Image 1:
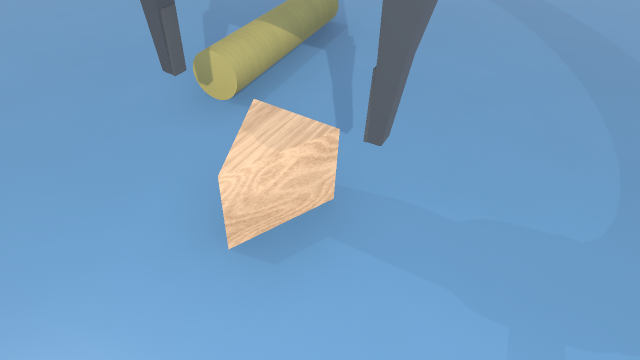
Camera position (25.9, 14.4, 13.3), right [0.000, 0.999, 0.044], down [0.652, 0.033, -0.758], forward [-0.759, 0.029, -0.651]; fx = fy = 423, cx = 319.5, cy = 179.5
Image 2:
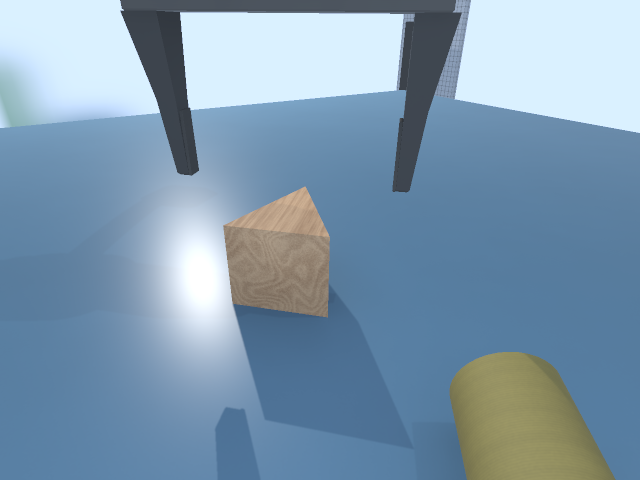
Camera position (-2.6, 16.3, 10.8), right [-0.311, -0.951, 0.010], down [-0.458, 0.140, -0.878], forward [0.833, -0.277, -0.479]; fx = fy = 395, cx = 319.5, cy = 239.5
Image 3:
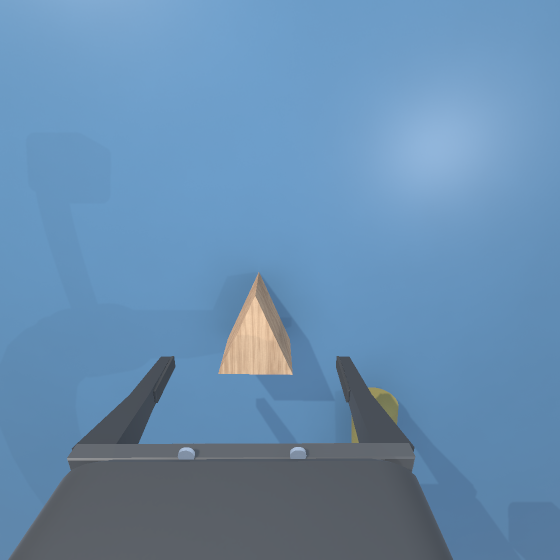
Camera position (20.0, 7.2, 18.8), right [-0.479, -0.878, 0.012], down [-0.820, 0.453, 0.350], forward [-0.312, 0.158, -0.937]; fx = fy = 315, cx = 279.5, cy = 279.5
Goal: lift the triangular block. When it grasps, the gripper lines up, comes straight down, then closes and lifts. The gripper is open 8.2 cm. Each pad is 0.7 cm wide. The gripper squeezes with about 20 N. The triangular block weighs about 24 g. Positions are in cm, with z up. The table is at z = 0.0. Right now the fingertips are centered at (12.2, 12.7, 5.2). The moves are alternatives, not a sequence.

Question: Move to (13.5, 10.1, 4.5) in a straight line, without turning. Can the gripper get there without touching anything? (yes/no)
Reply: yes

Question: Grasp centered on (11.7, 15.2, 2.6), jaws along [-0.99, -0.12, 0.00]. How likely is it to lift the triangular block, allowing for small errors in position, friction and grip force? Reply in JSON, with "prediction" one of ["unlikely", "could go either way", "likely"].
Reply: {"prediction": "could go either way"}

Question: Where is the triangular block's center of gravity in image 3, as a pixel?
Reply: (257, 332)

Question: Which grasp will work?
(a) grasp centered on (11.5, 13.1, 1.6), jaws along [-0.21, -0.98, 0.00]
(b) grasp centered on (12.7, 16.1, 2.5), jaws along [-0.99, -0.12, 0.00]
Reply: (a)

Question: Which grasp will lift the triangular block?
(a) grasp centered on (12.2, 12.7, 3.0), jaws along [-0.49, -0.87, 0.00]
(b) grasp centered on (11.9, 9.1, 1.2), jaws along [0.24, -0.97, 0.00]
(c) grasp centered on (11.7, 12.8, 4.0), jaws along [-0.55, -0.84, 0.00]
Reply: (a)
